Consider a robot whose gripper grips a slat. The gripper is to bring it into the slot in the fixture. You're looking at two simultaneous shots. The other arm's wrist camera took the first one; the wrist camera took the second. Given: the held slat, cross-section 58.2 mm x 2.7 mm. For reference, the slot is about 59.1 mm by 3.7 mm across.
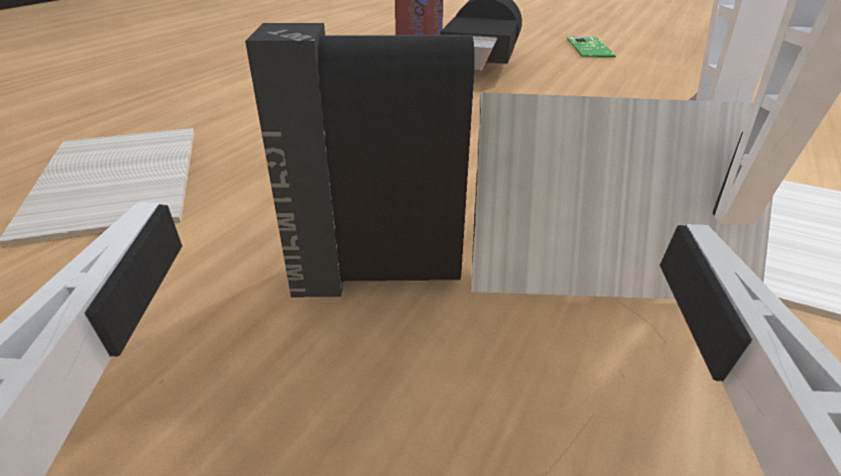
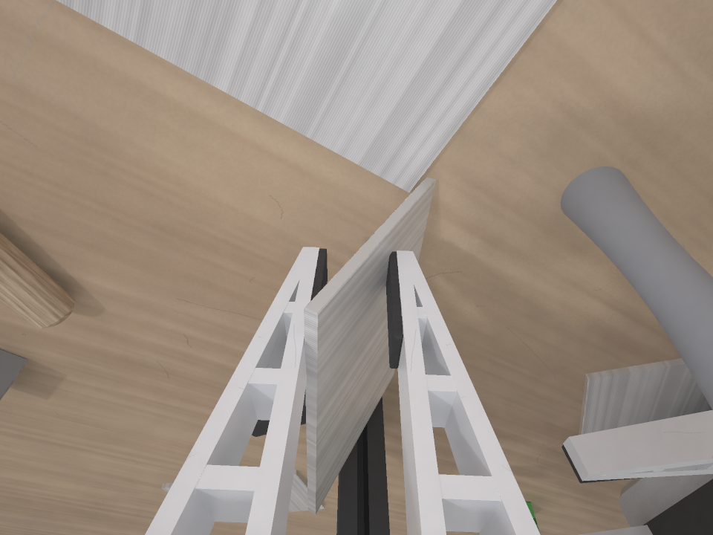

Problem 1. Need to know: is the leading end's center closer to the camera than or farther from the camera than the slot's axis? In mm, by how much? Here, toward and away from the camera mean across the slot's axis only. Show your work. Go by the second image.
The second image: leading end at (356, 433), slot at (362, 459)
The first image: leading end at (475, 193), slot at (464, 174)
Let g be the gap along the axis, d the offset away from the second image's camera, and s the offset to the right in the second image
s ≈ -2.7 mm
In the second image it looks 8.2 mm out along the axis: 0.39 g + 0.92 d + 0.02 s = 8.2
In the first image it looks 3.4 mm out along the axis: 0.99 g - 0.04 d + 0.1 s = 3.4
Solving: g = 4.0 mm, d = 7.3 mm
Answer: 7.3 mm farther
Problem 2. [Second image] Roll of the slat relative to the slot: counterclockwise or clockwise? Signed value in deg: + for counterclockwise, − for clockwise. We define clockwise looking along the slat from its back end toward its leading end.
-28
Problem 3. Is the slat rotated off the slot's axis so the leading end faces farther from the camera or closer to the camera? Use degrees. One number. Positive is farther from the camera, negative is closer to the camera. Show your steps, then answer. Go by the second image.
If it were straight, the slat would be seen about 26° from end-on
It's seen about 28° from end-on
Its back end leans 28 - 26 = 2° farther from the camera, so its leading end points closer to the camera
Answer: -2
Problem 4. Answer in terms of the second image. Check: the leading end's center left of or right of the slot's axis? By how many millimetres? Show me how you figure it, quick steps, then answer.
Leading end at (356, 433), slot at (362, 459)
Gap along the axis ≈ 4.0 mm
Pushed straight in, it lands at (356, 438)
Its miss has a component of 7.5 px left
Scale that way ≈ 2.82 px/mm
Offset = 7.5 / 2.82 = 2.7 mm
Answer: 2.7 mm left
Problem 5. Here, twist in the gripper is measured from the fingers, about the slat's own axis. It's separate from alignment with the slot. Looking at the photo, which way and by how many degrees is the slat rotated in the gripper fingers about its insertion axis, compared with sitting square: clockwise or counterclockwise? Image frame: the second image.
clockwise, 27°
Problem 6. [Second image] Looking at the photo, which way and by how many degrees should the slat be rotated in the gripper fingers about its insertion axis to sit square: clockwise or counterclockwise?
counterclockwise, 27°
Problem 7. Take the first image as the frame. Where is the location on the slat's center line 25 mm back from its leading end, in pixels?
(560, 197)
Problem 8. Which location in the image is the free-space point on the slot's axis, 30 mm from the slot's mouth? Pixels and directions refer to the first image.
(569, 173)
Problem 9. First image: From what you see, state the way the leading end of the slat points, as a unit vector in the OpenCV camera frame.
[-1.00, -0.04, -0.01]
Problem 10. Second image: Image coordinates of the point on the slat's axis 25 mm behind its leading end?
(362, 393)
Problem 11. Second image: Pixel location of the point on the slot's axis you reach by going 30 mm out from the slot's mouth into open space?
(366, 415)
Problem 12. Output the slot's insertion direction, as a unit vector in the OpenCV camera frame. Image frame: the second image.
[-0.03, 0.75, 0.66]
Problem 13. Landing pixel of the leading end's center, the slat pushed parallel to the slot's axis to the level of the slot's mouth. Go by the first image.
(462, 194)
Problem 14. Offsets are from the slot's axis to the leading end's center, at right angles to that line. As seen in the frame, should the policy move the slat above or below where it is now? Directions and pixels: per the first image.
Above
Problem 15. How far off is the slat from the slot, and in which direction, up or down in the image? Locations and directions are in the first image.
5.6 mm down
